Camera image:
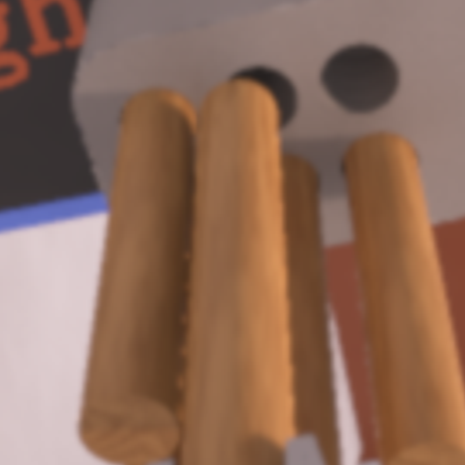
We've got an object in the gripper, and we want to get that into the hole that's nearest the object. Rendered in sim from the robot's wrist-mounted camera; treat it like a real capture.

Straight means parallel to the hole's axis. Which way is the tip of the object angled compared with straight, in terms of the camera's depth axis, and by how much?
Away from the camera, 1.5°
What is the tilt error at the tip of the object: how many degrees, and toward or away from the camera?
1.5° away from the camera
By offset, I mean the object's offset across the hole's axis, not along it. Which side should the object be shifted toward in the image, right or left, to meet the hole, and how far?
Right, 2.8 mm
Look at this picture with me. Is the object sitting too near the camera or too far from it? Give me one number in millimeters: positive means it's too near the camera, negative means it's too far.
+1.2 mm
